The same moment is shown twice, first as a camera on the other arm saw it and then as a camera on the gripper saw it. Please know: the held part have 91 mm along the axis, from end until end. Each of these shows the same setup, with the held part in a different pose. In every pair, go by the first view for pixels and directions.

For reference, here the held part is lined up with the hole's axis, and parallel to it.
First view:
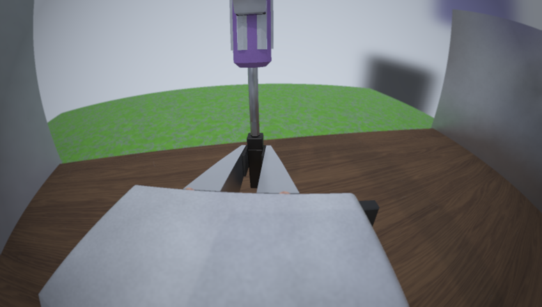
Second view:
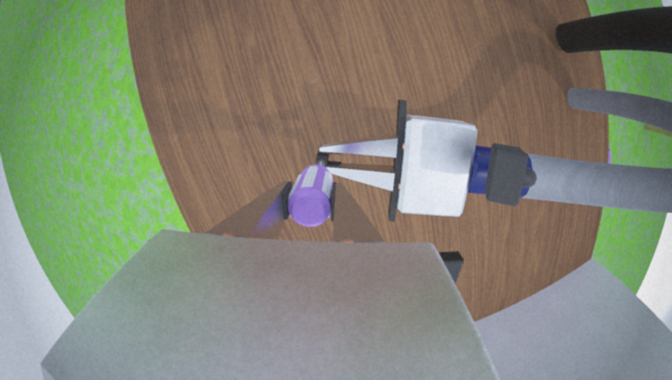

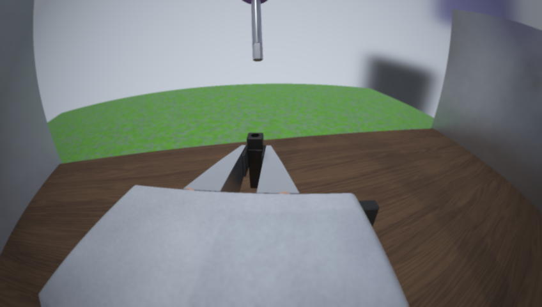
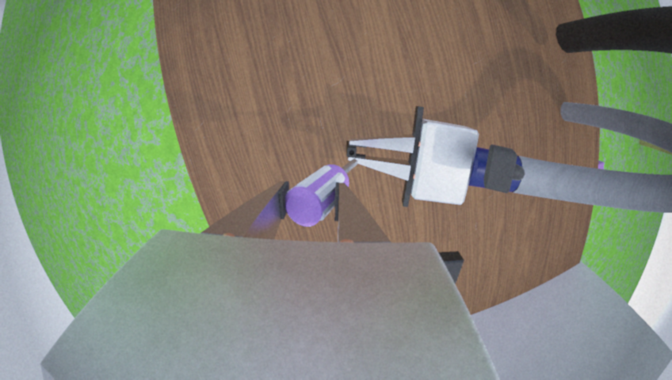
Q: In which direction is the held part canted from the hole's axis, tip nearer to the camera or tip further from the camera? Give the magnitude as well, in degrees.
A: nearer, 20.6 degrees
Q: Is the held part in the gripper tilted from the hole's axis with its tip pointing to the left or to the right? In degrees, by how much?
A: right, 0.8 degrees
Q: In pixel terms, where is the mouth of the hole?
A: [255, 135]
